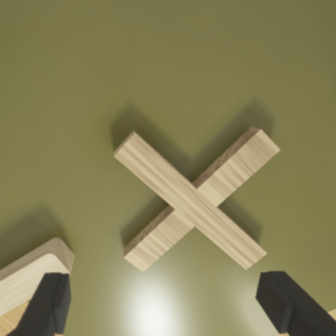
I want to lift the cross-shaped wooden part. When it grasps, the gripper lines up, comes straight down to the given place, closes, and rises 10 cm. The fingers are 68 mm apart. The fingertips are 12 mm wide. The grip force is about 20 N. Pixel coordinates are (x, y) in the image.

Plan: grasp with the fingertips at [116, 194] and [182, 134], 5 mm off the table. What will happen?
It's held firmly, and lifts cleanly.
